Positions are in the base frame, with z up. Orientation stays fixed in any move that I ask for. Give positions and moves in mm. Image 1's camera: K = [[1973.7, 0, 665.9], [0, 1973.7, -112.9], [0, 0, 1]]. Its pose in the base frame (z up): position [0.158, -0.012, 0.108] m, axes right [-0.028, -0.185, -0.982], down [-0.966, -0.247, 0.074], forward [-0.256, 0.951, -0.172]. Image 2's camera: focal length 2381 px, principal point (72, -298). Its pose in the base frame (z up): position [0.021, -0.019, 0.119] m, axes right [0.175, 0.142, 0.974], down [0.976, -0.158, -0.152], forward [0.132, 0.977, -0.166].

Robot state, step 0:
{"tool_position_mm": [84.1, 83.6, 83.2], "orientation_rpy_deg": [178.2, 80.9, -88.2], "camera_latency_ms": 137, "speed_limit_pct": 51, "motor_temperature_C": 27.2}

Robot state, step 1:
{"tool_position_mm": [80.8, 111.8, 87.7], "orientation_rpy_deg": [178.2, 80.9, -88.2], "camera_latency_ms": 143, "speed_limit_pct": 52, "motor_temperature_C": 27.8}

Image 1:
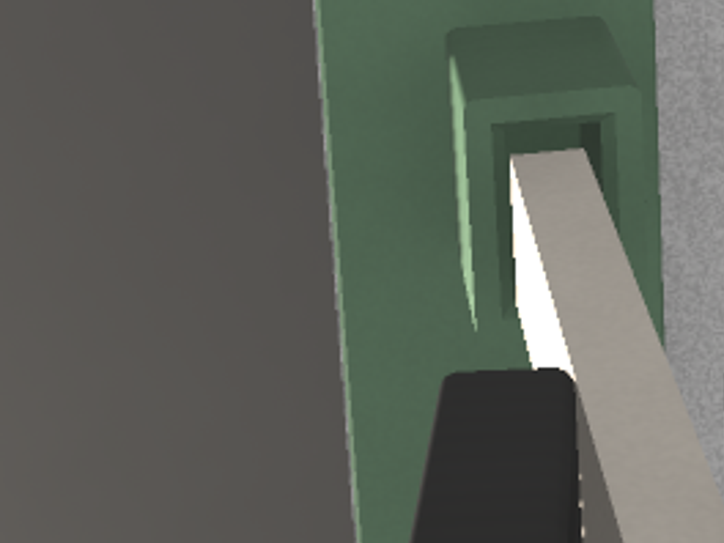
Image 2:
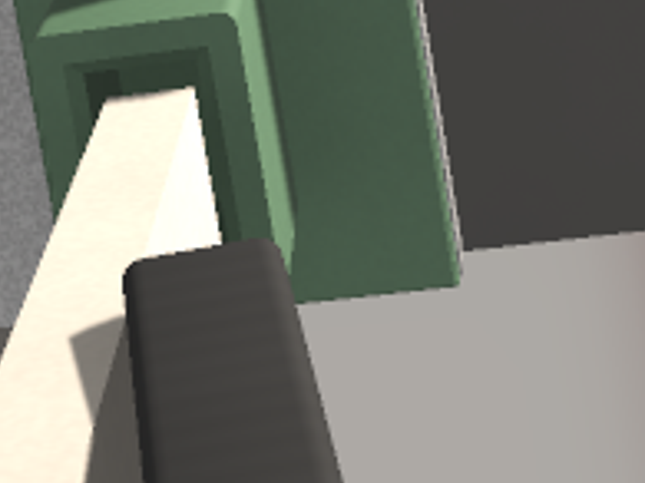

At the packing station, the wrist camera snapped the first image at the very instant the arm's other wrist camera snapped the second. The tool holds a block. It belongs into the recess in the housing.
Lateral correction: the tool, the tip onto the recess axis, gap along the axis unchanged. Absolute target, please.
[80.7, 111.8, 86.7]
